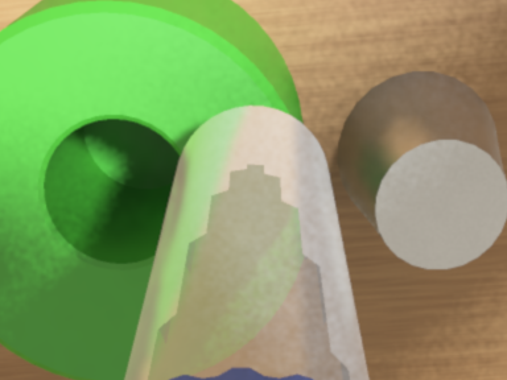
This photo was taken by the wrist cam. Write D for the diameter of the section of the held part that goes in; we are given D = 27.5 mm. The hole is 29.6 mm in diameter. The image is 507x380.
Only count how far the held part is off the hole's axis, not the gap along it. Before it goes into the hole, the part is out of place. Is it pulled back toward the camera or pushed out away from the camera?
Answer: Pulled back
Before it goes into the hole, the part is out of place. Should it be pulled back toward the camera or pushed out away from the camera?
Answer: Pushed out
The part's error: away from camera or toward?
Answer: Toward the camera.
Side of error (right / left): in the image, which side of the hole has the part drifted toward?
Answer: Right
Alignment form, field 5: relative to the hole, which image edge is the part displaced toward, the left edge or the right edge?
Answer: Right edge
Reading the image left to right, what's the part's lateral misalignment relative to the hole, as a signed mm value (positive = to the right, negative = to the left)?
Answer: +24 mm
